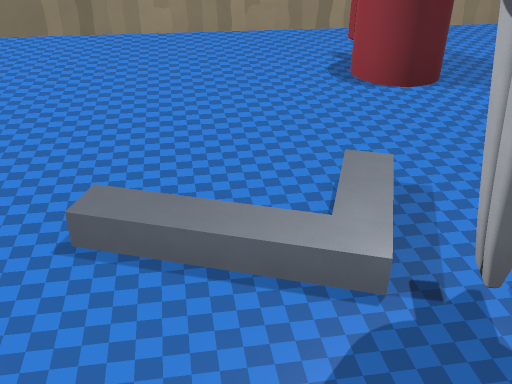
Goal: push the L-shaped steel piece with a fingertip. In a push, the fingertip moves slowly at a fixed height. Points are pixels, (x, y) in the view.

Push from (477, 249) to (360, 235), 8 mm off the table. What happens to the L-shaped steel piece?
It slides along with almost no turn.
